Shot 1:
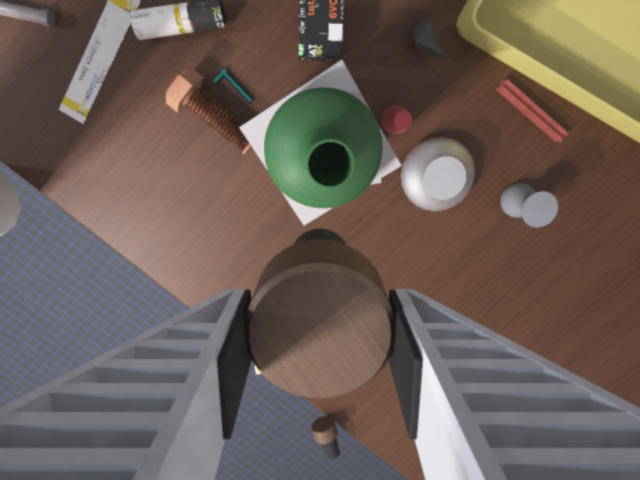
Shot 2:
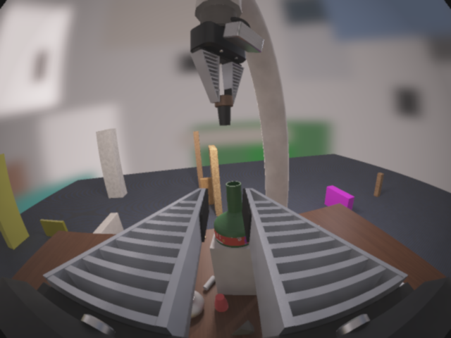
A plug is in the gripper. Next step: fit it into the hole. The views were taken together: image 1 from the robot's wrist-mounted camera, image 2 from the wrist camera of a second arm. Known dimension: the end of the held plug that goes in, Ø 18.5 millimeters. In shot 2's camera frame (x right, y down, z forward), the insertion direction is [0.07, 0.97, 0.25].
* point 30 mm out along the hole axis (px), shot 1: (335, 174)
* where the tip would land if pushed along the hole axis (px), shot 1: (313, 196)
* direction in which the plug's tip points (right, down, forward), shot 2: [0.05, 0.97, 0.22]
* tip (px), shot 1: (319, 256)
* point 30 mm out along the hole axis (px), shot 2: (232, 162)
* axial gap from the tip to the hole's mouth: 80.6 mm

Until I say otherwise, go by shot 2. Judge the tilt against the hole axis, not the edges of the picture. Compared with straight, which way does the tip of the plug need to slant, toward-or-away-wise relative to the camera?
Away from the camera

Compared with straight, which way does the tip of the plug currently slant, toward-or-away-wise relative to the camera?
Toward the camera
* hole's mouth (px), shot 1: (330, 164)
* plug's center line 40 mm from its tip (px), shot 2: (223, 97)
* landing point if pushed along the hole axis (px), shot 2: (228, 180)

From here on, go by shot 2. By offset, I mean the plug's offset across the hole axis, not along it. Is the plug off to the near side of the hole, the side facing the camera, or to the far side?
far

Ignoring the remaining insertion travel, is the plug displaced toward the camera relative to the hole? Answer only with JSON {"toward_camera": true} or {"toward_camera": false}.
{"toward_camera": false}
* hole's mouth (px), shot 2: (233, 183)

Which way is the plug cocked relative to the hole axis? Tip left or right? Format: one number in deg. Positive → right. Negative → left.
-1
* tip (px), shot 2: (225, 125)

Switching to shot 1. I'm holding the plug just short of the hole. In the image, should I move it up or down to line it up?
up

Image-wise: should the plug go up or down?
Up
